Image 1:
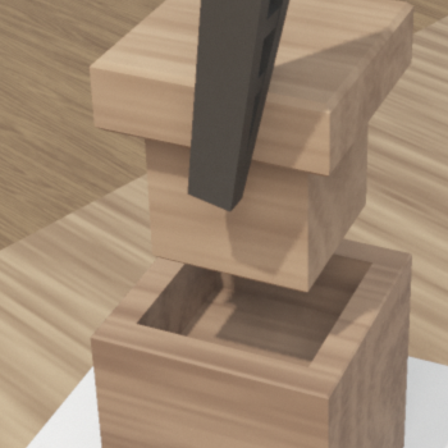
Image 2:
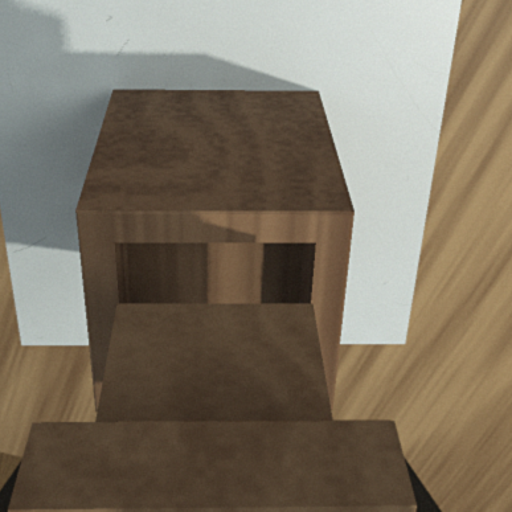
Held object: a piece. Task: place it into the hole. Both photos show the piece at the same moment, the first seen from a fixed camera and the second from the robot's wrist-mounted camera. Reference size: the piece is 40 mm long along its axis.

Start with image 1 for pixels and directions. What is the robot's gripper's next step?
It's lined up and straight, so slide it straight in.
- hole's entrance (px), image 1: [258, 292]
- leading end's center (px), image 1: [262, 234]
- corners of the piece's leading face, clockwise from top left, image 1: [225, 182], [357, 211], [303, 292], [162, 258]
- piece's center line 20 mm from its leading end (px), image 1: [260, 137]
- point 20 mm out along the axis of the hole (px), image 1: [255, 200]
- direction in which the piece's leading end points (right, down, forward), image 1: [0.00, 0.87, 0.50]
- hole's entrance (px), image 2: [215, 320]
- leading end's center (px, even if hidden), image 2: [215, 370]
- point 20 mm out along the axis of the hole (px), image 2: [215, 409]
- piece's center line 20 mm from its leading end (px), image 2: [214, 478]
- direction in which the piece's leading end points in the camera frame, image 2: [-0.03, -0.47, 0.88]
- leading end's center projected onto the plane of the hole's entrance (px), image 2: [215, 315]
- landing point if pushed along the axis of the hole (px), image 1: [263, 293]
